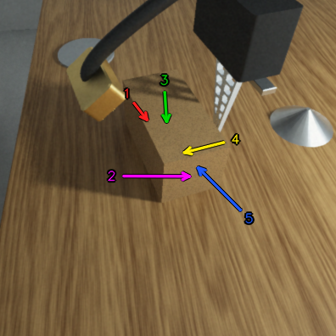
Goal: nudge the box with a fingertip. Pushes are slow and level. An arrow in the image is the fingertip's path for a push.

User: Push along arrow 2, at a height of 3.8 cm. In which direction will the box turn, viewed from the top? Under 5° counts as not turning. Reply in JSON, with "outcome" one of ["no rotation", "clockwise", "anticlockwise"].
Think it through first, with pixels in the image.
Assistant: The push goes from [123, 176] to [189, 176].
In the image, it goes mostly right.
The center of mass is at [169, 131]. Projected to the push's height, it's at [169, 126].
The push's line passes below the center of mass.
Pushing right, below the center of mass, turns it counterclockwise.
Answer: {"outcome": "anticlockwise"}
